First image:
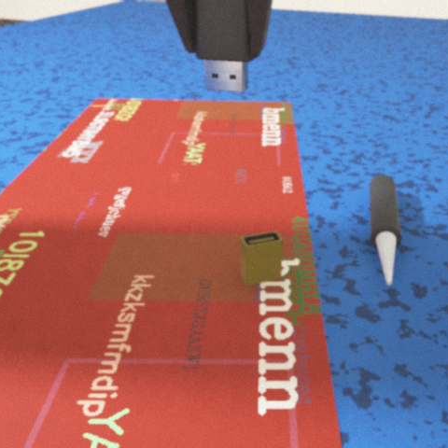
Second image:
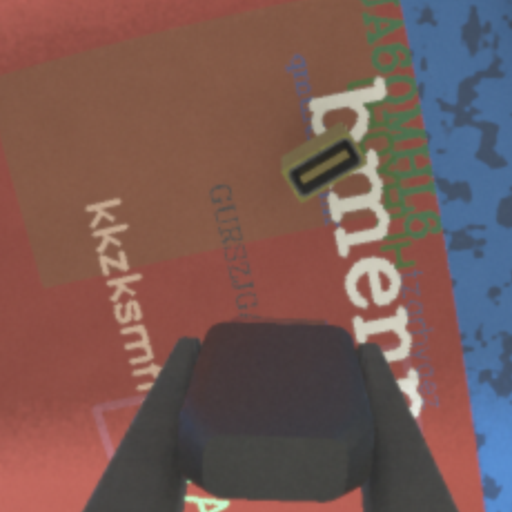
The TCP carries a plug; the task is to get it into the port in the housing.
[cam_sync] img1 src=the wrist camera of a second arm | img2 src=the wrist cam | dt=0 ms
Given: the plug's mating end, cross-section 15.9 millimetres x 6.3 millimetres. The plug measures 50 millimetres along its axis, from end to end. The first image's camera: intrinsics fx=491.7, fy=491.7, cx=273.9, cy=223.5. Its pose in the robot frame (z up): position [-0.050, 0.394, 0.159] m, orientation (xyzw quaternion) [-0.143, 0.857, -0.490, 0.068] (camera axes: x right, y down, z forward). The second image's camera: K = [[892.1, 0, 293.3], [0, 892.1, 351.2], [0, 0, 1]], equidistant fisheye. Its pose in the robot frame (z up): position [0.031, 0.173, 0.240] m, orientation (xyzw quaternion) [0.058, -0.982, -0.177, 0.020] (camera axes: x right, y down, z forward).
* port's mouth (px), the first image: (261, 238)
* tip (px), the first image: (226, 89)
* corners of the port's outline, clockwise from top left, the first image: (243, 237), (275, 232), (279, 239), (247, 244)
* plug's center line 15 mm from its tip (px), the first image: (226, 47)
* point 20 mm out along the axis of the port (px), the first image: (262, 202)
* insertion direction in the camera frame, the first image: [-0.02, 0.86, 0.51]
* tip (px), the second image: (279, 336)
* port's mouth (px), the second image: (324, 167)
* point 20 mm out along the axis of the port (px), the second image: (329, 181)
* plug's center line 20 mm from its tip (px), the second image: (277, 377)
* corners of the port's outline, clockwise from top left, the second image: (288, 173), (346, 138), (360, 161), (302, 196)
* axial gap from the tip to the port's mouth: 76.0 mm
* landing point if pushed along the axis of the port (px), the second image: (278, 230)
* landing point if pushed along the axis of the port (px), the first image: (231, 253)

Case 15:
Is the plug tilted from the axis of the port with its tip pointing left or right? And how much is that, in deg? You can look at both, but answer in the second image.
1° right

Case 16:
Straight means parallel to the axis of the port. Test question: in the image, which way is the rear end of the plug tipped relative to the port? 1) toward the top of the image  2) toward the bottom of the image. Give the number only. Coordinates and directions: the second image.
1

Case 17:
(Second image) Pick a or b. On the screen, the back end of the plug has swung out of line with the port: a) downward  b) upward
b

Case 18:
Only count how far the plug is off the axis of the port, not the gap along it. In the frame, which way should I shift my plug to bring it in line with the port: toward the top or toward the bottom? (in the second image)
top

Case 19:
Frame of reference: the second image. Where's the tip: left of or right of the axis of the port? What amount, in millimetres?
11.0 mm left

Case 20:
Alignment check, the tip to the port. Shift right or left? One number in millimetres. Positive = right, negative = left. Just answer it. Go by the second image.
11.0

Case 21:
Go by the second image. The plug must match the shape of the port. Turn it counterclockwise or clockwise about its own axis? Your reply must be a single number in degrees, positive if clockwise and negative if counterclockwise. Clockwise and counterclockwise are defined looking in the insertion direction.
-33

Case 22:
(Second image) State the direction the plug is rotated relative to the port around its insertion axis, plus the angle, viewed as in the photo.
clockwise, 33°
